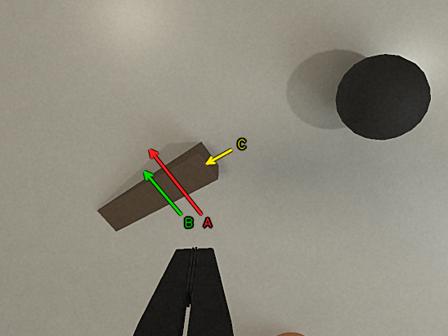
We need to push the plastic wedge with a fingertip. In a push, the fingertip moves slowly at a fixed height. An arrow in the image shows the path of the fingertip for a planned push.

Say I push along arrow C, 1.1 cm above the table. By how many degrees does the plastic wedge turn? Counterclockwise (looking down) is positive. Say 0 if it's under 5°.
0
